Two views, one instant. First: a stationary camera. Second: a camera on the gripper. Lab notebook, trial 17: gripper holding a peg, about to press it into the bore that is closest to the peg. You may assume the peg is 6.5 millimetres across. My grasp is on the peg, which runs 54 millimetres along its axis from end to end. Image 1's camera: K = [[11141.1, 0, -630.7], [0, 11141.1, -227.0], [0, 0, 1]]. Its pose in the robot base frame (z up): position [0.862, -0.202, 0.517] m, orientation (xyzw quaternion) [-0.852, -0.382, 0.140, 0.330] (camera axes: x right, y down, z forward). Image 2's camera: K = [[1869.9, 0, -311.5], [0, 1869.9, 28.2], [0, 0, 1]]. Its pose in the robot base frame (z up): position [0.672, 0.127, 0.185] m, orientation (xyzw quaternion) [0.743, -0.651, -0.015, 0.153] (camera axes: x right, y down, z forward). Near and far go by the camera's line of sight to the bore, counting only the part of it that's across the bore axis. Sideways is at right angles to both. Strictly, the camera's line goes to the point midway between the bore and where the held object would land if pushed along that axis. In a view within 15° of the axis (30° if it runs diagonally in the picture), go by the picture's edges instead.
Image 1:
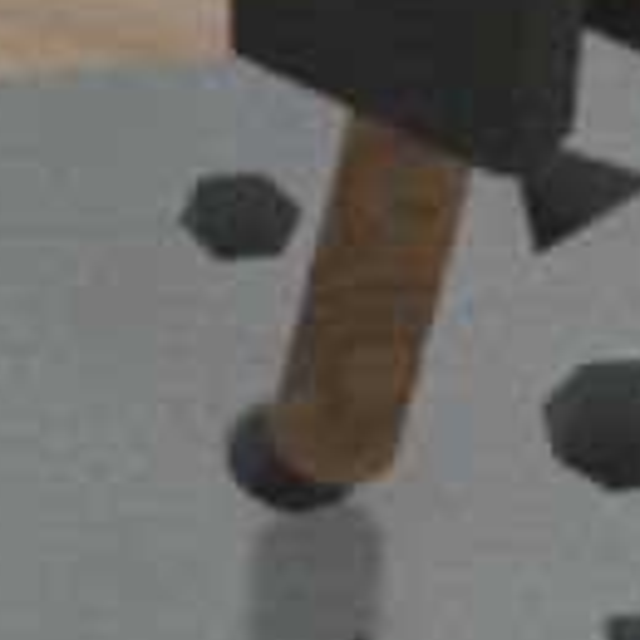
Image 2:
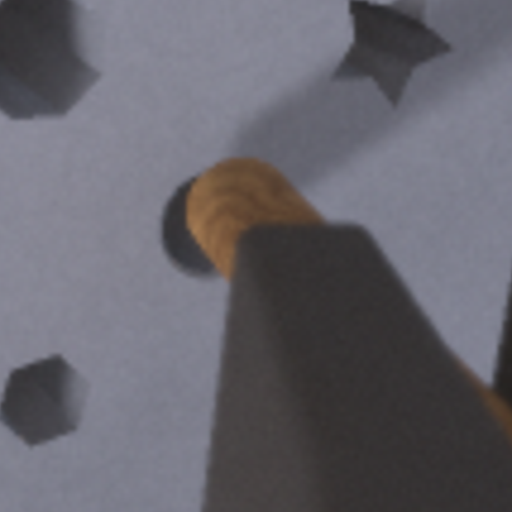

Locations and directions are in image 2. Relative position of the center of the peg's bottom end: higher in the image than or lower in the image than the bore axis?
Higher

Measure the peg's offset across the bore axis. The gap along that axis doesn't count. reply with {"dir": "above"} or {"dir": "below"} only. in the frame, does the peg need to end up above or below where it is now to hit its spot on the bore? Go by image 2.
{"dir": "below"}

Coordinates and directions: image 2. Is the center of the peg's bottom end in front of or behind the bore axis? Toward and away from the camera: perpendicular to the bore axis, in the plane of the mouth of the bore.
In front

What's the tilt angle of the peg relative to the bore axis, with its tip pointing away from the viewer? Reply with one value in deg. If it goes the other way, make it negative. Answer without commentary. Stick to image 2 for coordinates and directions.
8
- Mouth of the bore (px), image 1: [294, 454]
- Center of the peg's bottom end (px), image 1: [333, 438]
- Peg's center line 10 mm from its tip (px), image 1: [371, 292]
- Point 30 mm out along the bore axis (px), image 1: [341, 63]
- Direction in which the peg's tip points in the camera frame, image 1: [-0.13, 0.76, 0.64]
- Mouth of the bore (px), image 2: [215, 223]
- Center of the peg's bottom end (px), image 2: [239, 207]
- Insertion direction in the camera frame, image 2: [-0.18, -0.25, 0.95]
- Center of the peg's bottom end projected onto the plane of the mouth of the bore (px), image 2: [218, 191]
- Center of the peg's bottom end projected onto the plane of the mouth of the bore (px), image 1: [329, 475]
